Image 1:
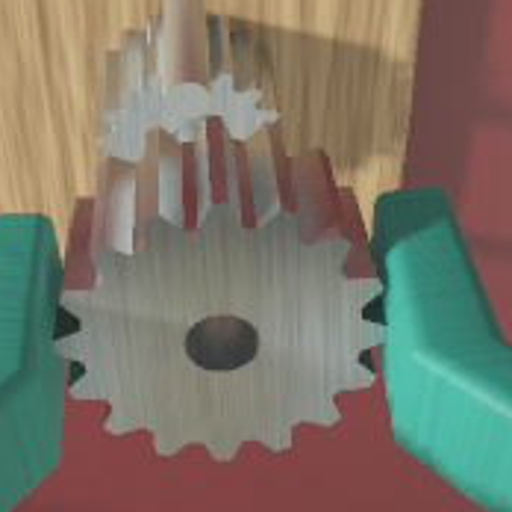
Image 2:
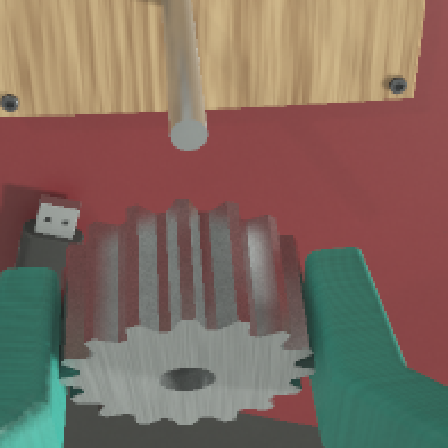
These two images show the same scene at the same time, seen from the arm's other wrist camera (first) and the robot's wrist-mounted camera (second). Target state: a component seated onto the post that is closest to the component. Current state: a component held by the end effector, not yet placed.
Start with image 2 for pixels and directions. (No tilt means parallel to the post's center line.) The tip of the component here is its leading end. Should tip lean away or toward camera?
away

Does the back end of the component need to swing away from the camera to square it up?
No

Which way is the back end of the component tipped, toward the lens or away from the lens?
Away from the lens

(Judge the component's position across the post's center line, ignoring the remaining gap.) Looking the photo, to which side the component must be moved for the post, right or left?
Right

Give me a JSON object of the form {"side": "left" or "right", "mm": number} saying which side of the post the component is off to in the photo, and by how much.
{"side": "left", "mm": 2.9}

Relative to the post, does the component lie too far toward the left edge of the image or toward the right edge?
It lies too far toward the left edge.

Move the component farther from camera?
No
